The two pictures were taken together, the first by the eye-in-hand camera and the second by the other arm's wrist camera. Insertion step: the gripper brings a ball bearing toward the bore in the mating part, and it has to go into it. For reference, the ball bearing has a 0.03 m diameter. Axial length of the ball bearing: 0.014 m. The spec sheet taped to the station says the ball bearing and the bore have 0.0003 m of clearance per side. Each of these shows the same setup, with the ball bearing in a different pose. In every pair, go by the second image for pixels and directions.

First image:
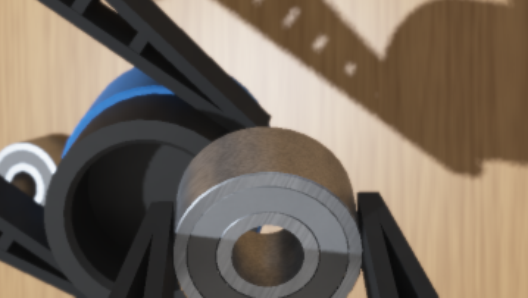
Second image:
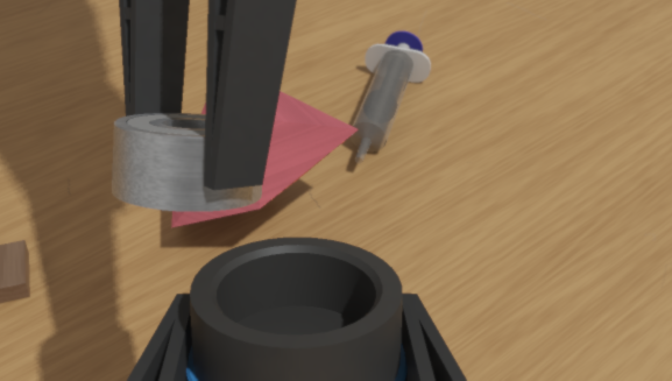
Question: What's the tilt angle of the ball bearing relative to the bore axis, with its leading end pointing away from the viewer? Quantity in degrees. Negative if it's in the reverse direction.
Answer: -9
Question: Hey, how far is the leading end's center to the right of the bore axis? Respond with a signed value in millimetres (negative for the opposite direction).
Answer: -20.6
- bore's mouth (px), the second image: [296, 285]
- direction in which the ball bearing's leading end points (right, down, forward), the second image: [-0.06, 0.99, 0.12]

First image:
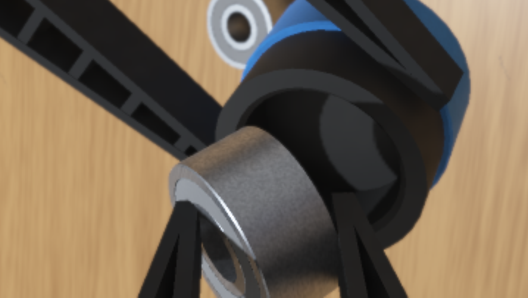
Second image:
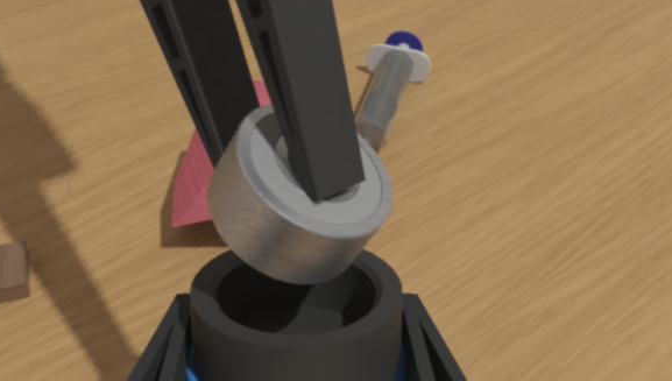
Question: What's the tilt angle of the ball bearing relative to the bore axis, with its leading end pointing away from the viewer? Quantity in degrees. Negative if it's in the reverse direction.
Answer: 25
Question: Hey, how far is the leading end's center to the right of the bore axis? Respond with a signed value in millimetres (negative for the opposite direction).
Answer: -2.1
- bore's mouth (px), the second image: [296, 285]
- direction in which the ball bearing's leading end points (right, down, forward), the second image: [-0.42, 0.69, 0.59]

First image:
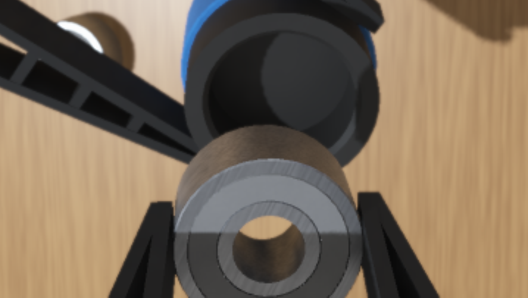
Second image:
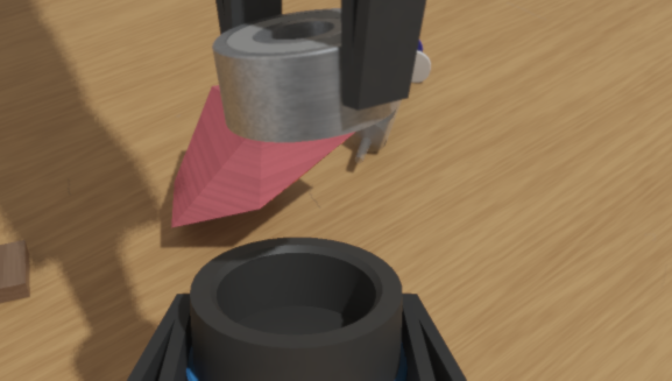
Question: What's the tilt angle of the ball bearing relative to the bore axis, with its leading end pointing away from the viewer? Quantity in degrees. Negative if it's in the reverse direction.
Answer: 3
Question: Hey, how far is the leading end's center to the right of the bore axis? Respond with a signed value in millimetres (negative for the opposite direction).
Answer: 3.0
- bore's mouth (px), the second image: [296, 285]
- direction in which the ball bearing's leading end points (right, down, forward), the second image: [0.14, 0.94, 0.32]
